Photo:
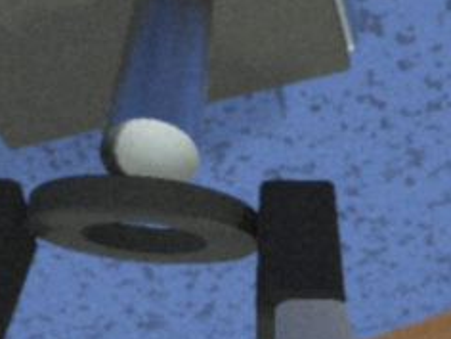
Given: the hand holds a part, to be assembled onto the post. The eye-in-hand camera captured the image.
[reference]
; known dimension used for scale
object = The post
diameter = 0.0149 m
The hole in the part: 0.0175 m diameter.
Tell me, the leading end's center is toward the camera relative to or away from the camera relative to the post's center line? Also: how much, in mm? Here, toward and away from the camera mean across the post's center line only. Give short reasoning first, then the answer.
Leading end at x=147, y=211, post at x=149, y=157
Gap along the axis ≈ 11.0 mm
Pushed straight on, it lands at x=156, y=157
Its miss has a component of 1.5 px toward the camera
Scale that way ≈ 4.85 px/mm
Offset = 1.5 / 4.85 = 0.3 mm
Answer: toward, 0.3 mm
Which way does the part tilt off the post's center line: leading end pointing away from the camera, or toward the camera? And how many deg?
toward, 27°
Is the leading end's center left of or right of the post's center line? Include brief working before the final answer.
Leading end at x=147, y=211, post at x=149, y=157
Gap along the axis ≈ 11.0 mm
Pushed straight on, it lands at x=156, y=157
Its miss has a component of 6.8 px right
Scale that way ≈ 6.82 px/mm
Offset = 6.8 / 6.82 = 1.0 mm
Answer: right
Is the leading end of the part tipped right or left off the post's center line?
left
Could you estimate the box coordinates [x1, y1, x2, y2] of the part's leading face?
[29, 173, 260, 239]
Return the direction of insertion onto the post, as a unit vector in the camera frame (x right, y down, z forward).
[-0.02, -0.75, 0.66]
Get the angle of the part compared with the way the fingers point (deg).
35°
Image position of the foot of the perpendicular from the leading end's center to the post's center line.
x=140, y=211
